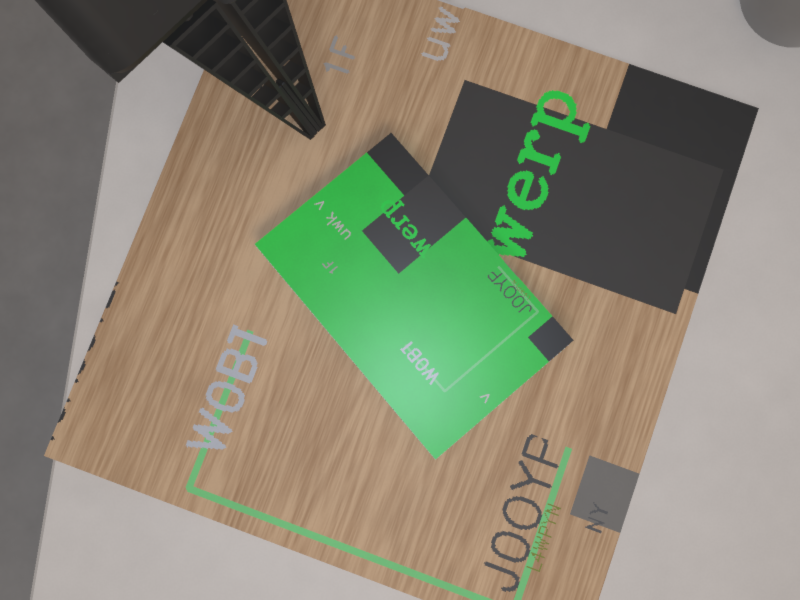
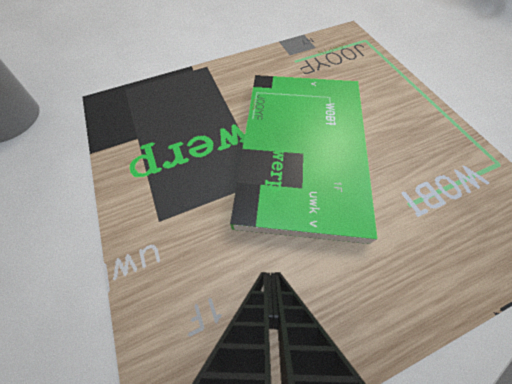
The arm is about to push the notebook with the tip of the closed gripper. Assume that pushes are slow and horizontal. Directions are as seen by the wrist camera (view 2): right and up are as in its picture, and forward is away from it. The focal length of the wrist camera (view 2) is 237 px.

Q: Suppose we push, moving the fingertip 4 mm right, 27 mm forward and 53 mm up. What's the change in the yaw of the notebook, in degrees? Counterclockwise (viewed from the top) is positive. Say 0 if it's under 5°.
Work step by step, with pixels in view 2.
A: The push goes from (270, 277) to (273, 188).
In view 2, it goes mostly up.
The center of mass is at (303, 146).
The push's line passes left of the center of mass.
Pushing up, left of the center of mass, turns it clockwise.
Answer: -6
